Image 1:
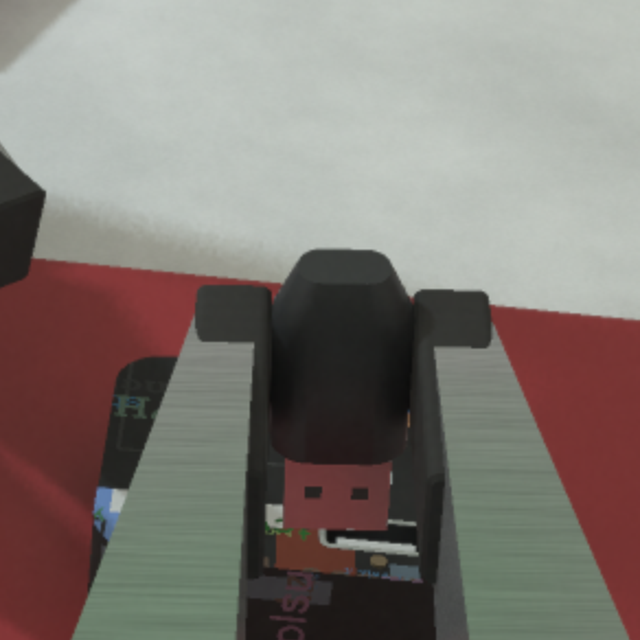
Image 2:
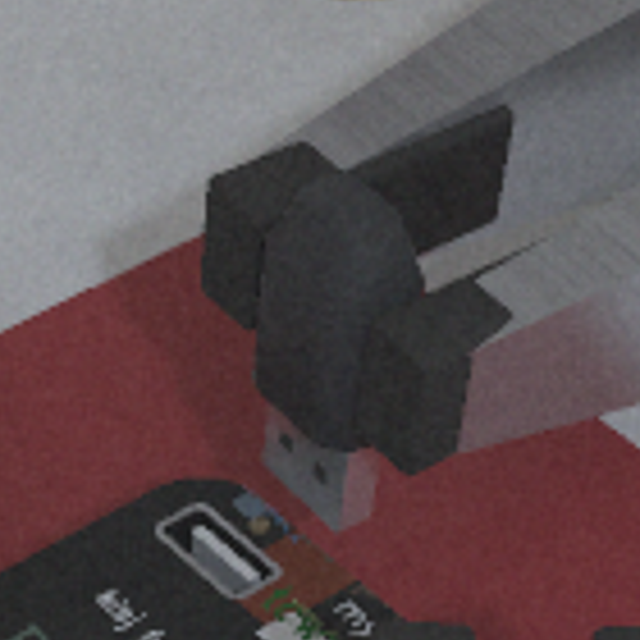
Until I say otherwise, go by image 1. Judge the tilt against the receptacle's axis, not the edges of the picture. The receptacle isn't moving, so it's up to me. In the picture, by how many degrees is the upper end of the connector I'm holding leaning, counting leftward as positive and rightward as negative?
5°

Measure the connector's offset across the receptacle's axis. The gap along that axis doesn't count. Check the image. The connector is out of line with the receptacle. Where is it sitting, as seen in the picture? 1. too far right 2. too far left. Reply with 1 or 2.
2

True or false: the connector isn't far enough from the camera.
True

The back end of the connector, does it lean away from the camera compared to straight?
No

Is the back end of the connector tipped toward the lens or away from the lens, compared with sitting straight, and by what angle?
Toward the lens, 4°
